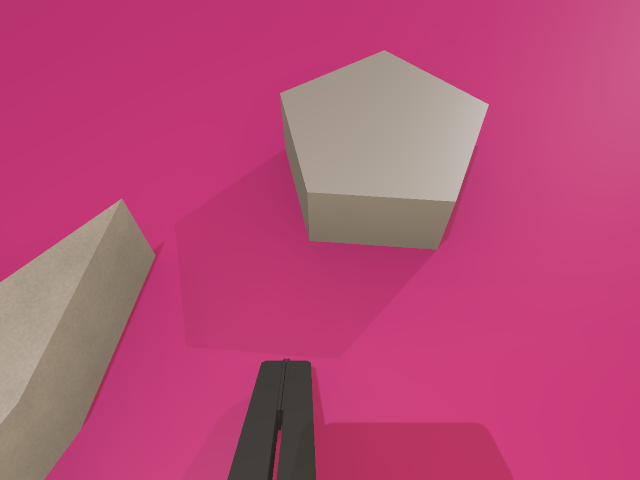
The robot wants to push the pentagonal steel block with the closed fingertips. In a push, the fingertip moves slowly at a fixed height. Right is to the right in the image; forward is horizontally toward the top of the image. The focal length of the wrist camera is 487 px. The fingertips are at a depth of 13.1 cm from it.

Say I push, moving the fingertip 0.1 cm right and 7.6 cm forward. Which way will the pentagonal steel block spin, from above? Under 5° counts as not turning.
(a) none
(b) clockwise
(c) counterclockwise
b

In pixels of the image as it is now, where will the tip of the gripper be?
[297, 154]

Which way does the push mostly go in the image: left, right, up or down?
up

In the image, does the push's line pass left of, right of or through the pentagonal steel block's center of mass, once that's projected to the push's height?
Left of it

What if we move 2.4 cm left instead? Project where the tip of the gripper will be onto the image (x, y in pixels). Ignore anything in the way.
[196, 368]

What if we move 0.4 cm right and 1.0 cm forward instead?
[301, 333]

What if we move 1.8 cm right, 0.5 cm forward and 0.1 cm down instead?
[352, 353]
